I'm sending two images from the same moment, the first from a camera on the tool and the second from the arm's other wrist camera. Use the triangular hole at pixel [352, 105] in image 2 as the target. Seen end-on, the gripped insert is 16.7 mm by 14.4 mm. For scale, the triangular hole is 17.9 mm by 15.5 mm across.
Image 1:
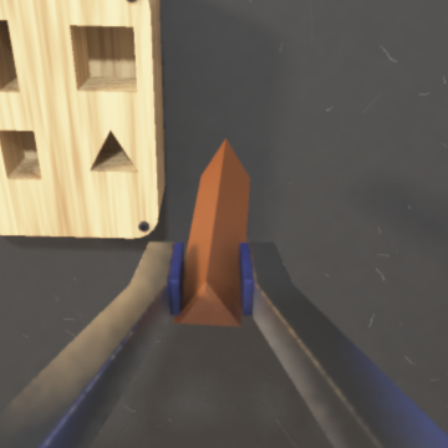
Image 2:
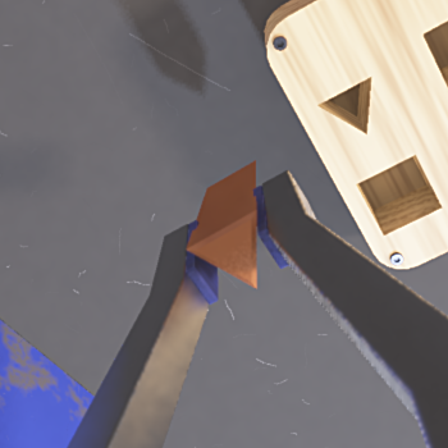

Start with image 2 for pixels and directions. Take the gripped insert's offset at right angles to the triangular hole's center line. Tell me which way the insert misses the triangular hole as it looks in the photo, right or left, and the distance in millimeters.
Left, 37 millimeters

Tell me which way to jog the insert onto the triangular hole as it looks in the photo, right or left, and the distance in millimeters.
Right, 37 millimeters

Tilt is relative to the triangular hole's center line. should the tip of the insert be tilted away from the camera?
no

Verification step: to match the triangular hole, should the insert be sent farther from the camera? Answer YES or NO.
NO
